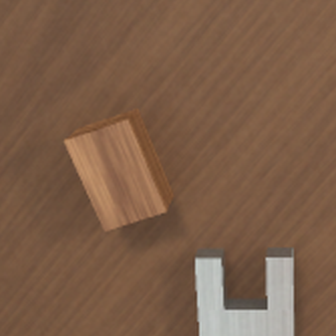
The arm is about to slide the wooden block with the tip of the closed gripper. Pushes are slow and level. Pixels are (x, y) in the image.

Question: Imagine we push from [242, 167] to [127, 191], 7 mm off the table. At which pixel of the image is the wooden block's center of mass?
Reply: [121, 169]

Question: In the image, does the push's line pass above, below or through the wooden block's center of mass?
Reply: Below it

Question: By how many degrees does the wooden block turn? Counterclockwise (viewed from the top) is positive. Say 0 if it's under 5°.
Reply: -48
